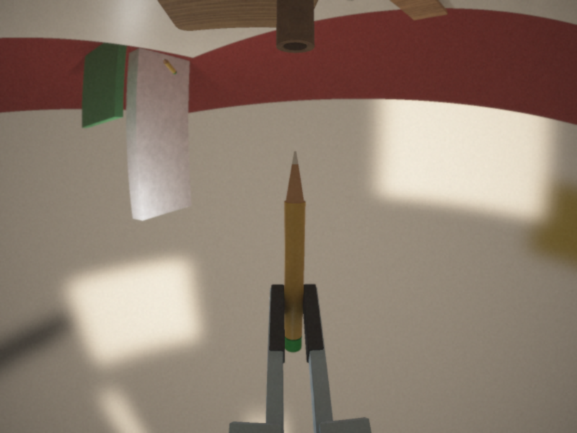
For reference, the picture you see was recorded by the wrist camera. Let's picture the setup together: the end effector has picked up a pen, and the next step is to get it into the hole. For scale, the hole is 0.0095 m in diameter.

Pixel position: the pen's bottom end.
(295, 151)
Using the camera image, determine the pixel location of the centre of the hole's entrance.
(295, 46)
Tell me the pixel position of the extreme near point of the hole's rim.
(295, 42)
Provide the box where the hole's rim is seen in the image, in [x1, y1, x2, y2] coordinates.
[283, 42, 307, 50]
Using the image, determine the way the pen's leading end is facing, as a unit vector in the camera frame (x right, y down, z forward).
[0.00, -0.97, -0.25]
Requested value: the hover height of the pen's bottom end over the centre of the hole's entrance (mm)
42.6
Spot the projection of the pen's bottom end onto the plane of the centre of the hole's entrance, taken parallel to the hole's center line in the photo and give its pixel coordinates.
(295, 47)
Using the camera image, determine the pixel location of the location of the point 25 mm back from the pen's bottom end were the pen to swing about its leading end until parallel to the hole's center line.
(294, 213)
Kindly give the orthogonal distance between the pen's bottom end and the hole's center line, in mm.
0.3
